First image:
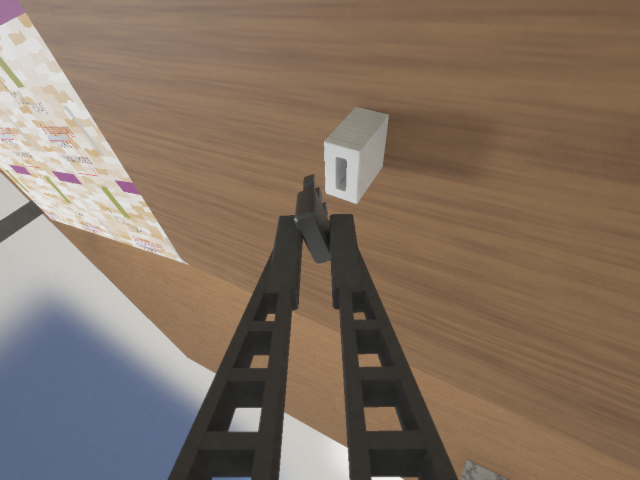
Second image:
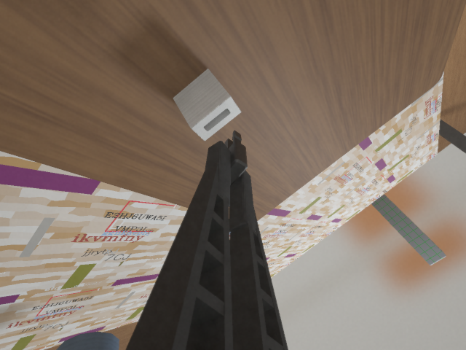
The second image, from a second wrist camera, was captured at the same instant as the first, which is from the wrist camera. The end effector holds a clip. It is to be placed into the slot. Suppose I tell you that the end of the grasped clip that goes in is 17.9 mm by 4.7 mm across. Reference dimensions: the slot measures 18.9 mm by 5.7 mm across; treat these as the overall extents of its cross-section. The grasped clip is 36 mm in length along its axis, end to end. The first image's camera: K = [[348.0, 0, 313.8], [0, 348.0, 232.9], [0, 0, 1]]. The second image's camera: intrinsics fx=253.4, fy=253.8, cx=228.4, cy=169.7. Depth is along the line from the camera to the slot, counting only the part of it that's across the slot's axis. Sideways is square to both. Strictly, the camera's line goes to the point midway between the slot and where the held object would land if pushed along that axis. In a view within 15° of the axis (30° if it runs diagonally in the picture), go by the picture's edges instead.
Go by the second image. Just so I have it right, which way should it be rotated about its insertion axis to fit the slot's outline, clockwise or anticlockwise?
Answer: Clockwise
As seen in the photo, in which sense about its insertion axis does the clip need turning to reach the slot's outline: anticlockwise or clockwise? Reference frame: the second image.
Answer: clockwise
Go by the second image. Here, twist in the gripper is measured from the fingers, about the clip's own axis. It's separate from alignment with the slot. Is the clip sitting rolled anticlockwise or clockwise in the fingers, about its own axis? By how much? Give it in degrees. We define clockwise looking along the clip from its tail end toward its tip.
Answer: 19 deg anticlockwise
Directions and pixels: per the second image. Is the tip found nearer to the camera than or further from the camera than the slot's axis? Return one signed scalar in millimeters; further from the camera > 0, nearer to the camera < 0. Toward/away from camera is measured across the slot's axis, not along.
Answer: 3.9
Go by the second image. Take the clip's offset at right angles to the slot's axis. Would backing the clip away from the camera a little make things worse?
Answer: Yes
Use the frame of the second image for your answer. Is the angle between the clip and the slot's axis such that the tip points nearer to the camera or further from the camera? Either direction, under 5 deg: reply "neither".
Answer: Further
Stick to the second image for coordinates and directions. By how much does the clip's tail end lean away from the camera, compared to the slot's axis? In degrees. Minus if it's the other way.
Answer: -29
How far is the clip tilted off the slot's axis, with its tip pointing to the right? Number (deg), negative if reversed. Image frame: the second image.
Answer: 16
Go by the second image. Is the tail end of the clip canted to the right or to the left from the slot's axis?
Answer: Left
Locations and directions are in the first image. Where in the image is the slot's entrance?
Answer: (340, 174)
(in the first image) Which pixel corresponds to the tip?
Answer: (315, 191)
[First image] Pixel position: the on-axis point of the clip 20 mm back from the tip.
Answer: (315, 215)
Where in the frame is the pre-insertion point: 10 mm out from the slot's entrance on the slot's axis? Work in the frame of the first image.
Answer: (330, 187)
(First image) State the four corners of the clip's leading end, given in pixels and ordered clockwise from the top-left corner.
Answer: (303, 177), (314, 173), (327, 204), (317, 208)
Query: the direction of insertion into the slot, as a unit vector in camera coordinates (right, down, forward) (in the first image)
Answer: [0.50, -0.67, 0.55]
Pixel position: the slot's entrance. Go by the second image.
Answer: (217, 120)
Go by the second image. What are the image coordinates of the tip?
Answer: (229, 142)
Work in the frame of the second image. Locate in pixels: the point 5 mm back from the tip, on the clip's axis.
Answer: (229, 146)
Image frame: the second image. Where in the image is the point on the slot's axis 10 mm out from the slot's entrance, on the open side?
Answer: (224, 130)
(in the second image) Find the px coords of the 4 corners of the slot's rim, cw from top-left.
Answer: (202, 127), (227, 107), (231, 113), (207, 131)
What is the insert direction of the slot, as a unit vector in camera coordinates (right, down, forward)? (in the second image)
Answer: [-0.45, -0.71, 0.54]
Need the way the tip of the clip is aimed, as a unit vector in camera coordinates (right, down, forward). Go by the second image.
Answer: [0.01, -0.57, 0.82]
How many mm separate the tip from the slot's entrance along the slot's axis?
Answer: 16.6 mm
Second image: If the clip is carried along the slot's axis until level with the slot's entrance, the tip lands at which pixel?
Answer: (217, 124)
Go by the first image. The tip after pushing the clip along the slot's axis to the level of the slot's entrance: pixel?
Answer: (333, 169)
